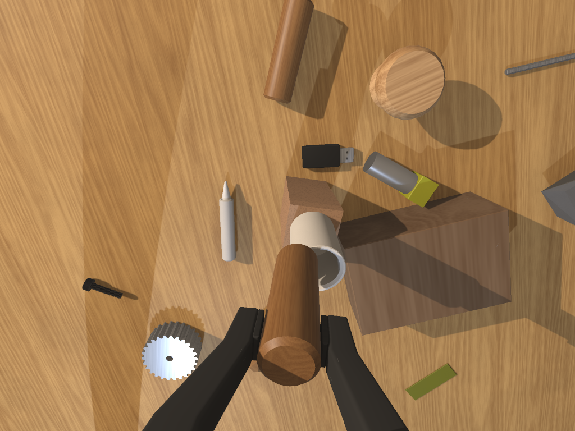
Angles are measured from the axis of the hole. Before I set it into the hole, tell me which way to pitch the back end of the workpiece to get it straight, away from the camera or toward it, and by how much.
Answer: Away from the camera by 3°
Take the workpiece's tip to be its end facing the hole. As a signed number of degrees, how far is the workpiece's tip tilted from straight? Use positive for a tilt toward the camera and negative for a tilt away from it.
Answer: -3°
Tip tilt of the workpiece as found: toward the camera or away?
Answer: As found, the tip is tilted 3° away from the camera.
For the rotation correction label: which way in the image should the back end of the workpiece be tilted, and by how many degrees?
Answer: Right, 5°
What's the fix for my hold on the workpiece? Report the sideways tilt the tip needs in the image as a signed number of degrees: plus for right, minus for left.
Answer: -5°
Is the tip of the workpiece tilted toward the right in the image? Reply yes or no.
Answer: yes
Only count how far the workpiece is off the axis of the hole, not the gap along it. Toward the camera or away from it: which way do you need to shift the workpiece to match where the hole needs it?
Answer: Away
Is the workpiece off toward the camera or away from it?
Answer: toward
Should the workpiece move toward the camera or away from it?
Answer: away
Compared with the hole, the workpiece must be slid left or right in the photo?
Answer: Right
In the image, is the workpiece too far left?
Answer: Yes
